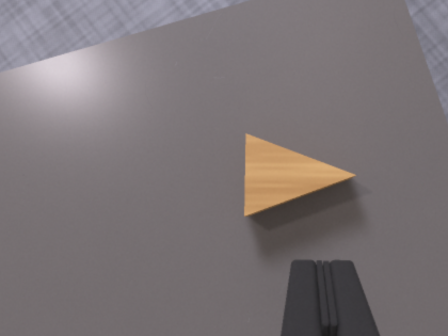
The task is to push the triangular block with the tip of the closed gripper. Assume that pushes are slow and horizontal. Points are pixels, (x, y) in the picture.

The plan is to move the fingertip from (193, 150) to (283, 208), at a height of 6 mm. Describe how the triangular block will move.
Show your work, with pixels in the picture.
In the picture, it goes mostly right.
The center of mass is at (282, 176).
The push's line passes below the center of mass.
Pushing right, below the center of mass, turns it counterclockwise.
Answer: It slides, and turns counterclockwise by about 30° (seen from above).
